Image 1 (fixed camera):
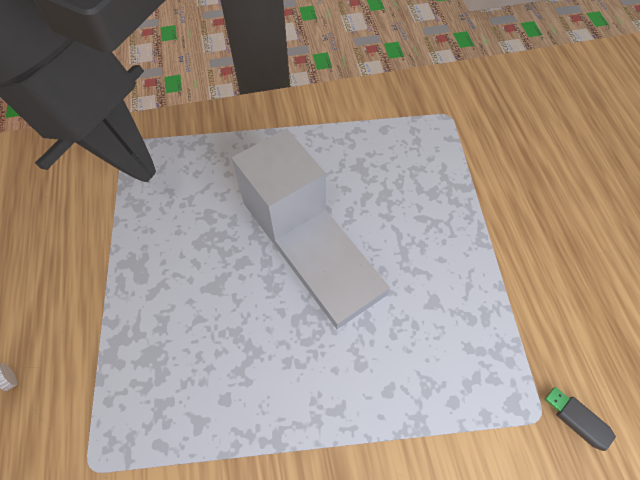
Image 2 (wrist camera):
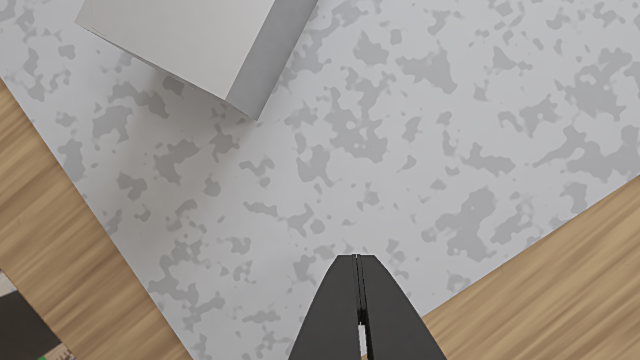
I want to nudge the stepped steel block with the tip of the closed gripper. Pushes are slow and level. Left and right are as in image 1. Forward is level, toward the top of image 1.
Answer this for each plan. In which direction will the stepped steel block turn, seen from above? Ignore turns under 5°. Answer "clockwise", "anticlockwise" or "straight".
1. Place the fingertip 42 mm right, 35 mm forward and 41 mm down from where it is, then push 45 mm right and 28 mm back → straight
